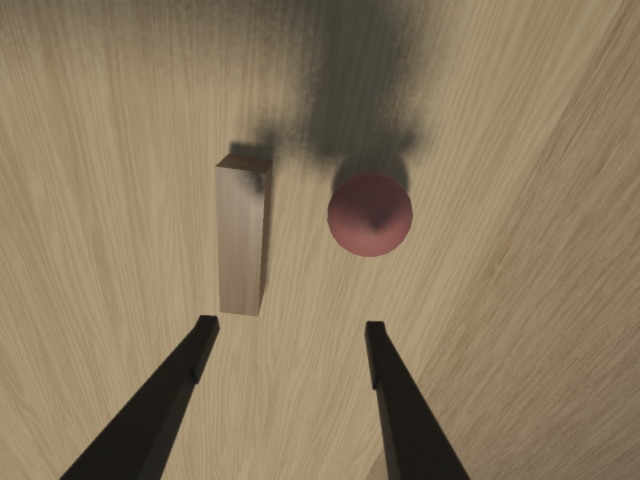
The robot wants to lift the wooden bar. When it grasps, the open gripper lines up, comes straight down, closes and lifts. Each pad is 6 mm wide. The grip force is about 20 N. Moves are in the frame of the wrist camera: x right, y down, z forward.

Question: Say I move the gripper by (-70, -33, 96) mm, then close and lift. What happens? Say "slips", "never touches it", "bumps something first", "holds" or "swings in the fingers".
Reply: bumps something first

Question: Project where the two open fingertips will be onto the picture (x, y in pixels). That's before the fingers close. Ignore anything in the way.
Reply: (168, 244) and (253, 247)

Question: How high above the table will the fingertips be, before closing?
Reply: 21 mm

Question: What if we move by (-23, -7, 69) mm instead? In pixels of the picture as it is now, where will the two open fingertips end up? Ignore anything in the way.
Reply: (219, 284) and (315, 287)

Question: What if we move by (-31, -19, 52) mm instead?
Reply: (196, 267) and (301, 271)

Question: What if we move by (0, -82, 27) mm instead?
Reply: (236, 153) and (357, 157)

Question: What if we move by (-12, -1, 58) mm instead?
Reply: (231, 295) and (332, 299)

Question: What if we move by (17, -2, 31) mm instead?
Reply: (270, 303) and (388, 307)

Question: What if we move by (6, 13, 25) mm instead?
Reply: (247, 333) and (369, 337)

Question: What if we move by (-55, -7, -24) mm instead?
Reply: (45, 320) and (223, 326)

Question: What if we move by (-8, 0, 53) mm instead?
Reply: (234, 299) and (338, 302)
